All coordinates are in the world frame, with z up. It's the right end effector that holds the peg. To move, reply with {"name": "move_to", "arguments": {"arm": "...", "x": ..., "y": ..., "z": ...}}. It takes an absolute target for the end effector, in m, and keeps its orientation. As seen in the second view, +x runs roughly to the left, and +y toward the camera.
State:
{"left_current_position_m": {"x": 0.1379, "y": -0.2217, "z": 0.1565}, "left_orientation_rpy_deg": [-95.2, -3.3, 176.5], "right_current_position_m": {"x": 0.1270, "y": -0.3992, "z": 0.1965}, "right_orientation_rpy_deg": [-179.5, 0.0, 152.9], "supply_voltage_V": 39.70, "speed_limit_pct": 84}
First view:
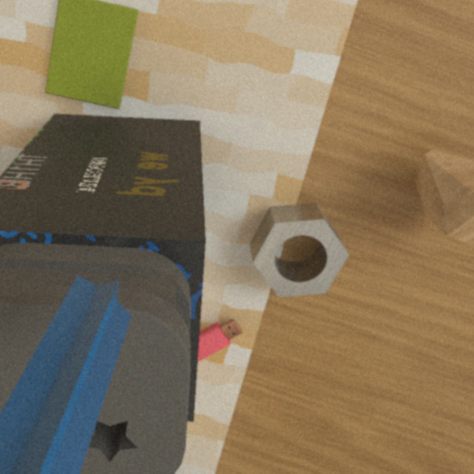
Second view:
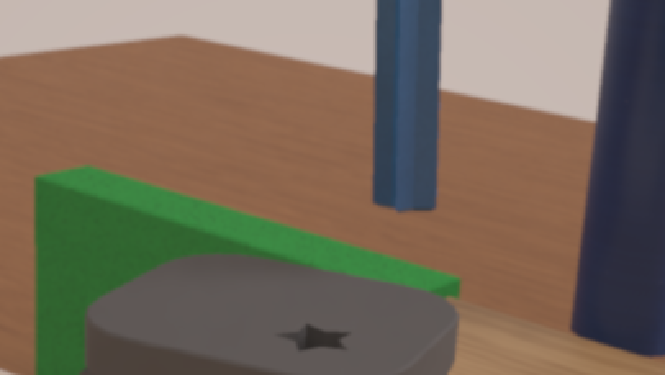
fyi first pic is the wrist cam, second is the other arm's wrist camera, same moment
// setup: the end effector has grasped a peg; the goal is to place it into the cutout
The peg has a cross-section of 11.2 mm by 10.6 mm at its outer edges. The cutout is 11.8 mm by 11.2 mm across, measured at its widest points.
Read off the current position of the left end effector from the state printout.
{"x": 0.1379, "y": -0.2217, "z": 0.1565}
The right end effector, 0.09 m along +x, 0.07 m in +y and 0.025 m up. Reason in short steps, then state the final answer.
Now at {"x": 0.1270, "y": -0.3992, "z": 0.1965}
Move by {"x": 0.0900, "y": 0.0700, "z": 0.0250}
x: 0.1270 + 0.0900 = 0.2170
y: -0.3992 + 0.0700 = -0.3292
z: 0.1965 + 0.0250 = 0.2215
So: {"name": "move_to", "arguments": {"arm": "right", "x": 0.2170, "y": -0.3292, "z": 0.2215}}
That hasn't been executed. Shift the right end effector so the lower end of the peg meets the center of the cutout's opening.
{"name": "move_to", "arguments": {"arm": "right", "x": 0.1441, "y": -0.3645, "z": 0.1860}}
